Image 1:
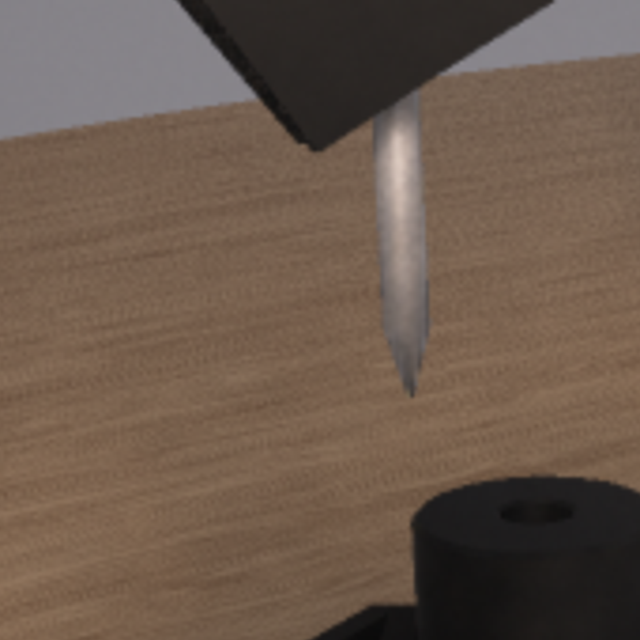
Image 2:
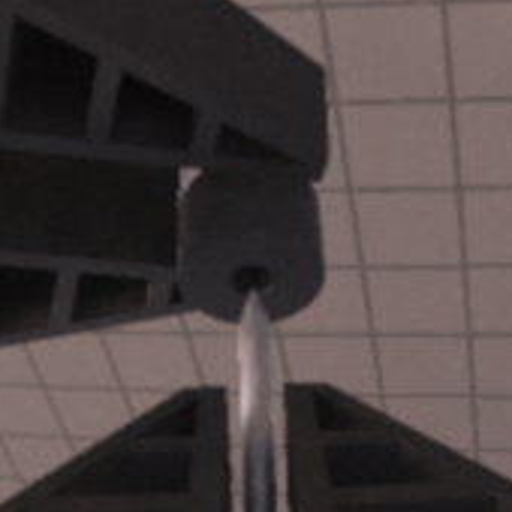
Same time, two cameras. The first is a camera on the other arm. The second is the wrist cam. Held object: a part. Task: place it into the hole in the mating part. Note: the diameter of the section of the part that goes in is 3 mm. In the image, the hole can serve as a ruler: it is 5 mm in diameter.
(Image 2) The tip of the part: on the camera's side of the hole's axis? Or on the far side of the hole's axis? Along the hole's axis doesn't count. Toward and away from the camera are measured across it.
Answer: camera's side
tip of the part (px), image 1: (410, 397)
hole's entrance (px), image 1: (536, 510)
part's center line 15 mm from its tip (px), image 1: (398, 161)
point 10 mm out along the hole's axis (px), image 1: (532, 363)
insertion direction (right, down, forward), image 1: [0.02, 0.97, 0.25]
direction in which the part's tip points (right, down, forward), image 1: [0.03, 0.97, 0.26]
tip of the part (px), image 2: (253, 291)
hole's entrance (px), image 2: (251, 280)
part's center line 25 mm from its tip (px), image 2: (260, 499)
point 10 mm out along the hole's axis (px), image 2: (254, 350)
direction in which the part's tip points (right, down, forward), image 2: [-0.06, -0.70, 0.71]
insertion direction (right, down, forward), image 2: [-0.06, -0.71, 0.70]
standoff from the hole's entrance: 0.8 cm
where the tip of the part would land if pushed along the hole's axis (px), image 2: (251, 231)
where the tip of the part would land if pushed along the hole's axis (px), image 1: (417, 523)
